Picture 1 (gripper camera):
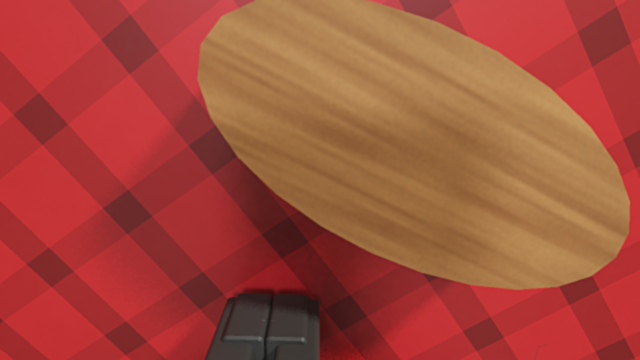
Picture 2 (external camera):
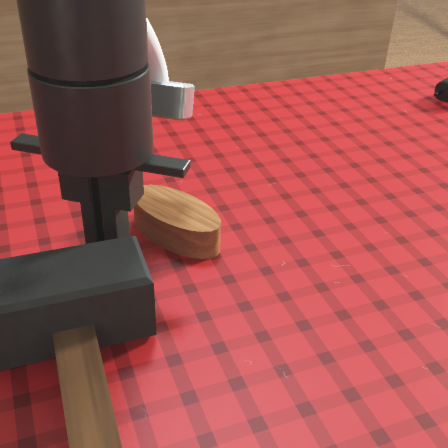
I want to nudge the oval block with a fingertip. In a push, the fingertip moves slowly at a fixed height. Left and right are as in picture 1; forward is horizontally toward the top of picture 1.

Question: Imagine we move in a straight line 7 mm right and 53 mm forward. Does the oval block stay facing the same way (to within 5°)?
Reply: No
